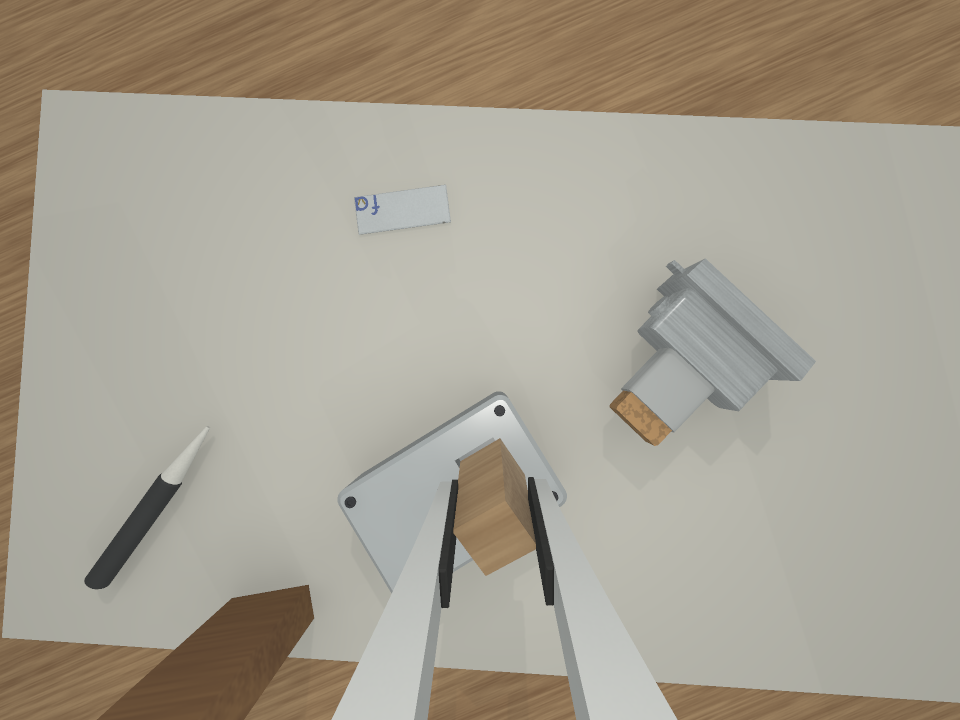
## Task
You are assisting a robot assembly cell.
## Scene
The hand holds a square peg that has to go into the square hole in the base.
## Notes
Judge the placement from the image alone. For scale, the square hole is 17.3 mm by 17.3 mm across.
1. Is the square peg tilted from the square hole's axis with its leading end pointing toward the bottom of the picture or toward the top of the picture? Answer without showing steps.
Up
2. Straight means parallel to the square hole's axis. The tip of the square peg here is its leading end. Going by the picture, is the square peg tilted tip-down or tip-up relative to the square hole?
tip-up
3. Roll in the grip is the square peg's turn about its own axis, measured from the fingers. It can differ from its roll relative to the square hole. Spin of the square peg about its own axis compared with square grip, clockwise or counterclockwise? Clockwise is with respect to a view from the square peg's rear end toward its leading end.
Counterclockwise
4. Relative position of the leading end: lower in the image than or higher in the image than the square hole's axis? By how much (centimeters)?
0.22 cm higher
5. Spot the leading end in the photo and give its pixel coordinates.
(492, 467)
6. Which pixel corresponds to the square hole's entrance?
(485, 468)
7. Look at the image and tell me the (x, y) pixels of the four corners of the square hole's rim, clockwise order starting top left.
(454, 460), (493, 437), (516, 475), (478, 499)
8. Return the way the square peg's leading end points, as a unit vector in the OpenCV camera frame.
[0.01, -0.23, 0.97]
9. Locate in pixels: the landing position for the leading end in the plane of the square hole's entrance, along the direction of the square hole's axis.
(492, 462)
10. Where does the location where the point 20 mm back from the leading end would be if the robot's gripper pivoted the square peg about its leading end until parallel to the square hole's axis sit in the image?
(493, 483)
